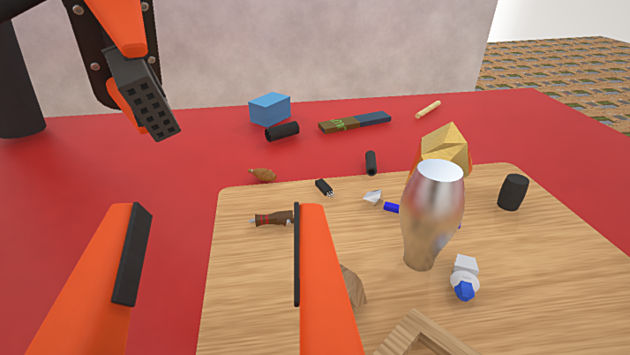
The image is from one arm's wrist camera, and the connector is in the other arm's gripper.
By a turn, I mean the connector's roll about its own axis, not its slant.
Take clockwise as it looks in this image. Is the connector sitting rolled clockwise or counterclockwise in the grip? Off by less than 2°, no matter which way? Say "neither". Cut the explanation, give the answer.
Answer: counterclockwise
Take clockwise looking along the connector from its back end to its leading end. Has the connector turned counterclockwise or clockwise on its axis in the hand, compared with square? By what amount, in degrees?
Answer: clockwise, 18°
